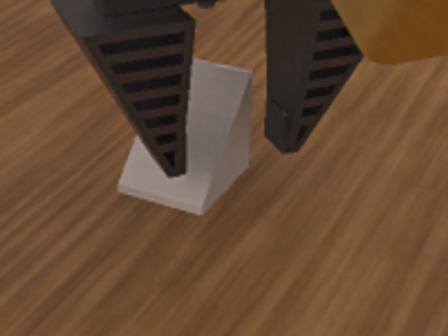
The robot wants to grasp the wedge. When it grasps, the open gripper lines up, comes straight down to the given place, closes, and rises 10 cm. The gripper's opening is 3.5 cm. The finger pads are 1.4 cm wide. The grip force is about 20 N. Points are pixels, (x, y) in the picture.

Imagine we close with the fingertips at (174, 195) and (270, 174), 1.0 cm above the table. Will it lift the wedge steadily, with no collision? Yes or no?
No
